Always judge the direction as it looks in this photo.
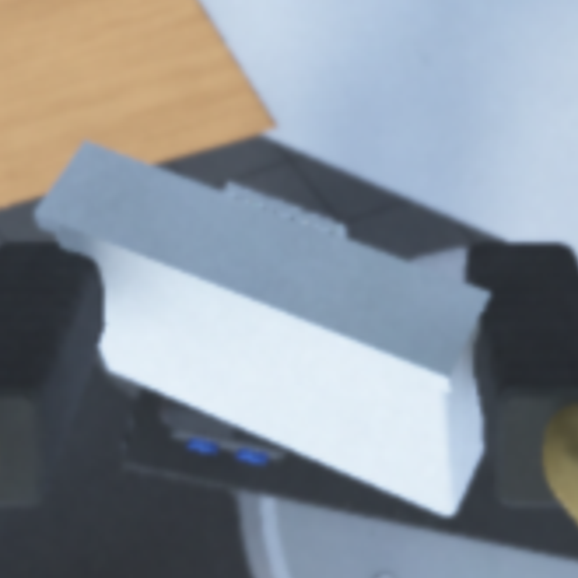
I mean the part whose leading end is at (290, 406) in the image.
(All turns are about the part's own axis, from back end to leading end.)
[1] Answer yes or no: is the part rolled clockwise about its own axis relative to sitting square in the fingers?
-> yes
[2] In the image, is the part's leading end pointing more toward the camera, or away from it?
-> away
